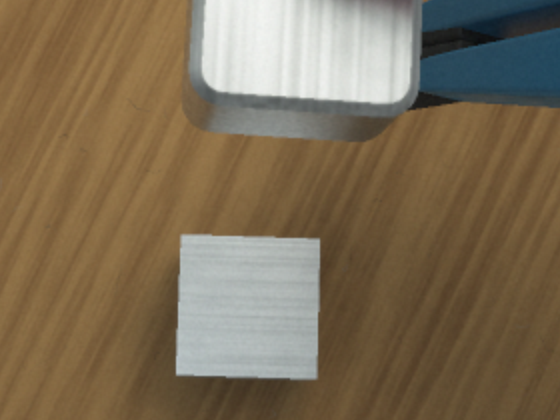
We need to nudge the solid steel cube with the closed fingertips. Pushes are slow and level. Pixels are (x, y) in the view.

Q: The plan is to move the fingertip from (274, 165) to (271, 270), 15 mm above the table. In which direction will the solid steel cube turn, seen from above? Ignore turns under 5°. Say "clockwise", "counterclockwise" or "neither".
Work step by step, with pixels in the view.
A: In the view, it goes mostly down.
The center of mass is at (247, 310).
The push's line passes right of the center of mass.
Pushing down, right of the center of mass, turns it clockwise.
Answer: clockwise
